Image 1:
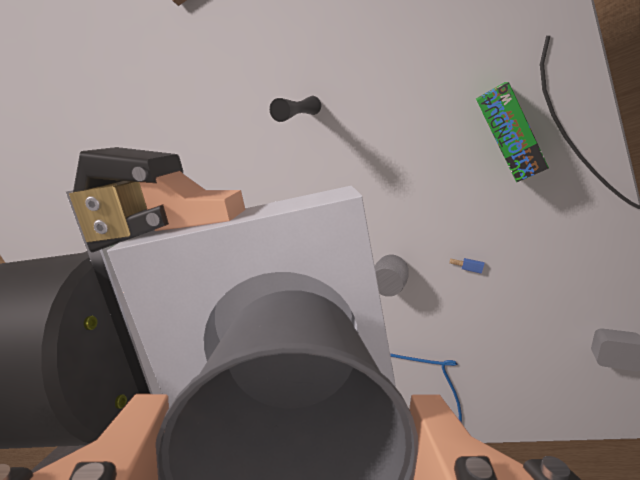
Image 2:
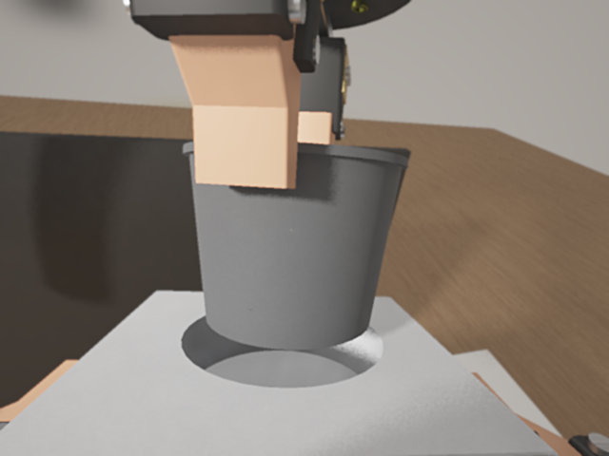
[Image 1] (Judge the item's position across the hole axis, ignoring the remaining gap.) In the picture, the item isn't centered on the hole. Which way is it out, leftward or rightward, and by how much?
Rightward, 3.5 mm
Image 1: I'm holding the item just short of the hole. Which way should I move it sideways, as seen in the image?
Left.
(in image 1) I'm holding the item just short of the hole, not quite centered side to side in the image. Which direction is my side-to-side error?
Rightward.
